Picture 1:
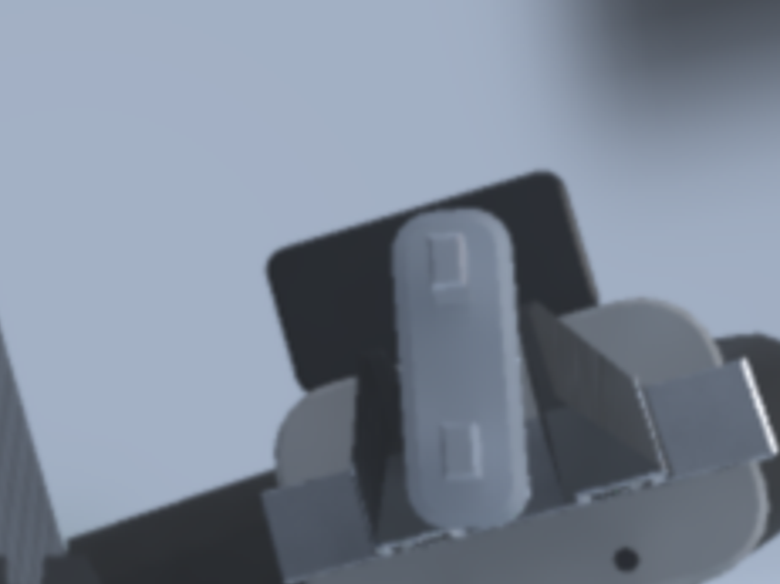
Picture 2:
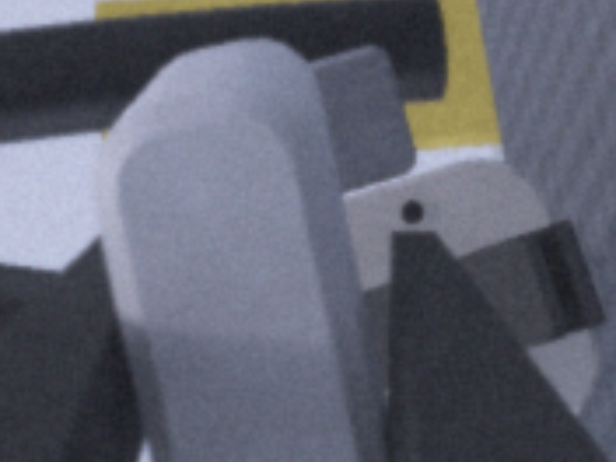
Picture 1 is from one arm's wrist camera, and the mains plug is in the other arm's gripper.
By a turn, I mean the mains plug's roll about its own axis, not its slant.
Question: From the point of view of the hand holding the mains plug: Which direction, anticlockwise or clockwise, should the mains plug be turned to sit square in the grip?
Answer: clockwise

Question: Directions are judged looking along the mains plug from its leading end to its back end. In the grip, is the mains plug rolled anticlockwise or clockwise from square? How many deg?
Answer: 13 deg clockwise

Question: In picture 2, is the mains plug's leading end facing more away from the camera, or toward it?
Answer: away
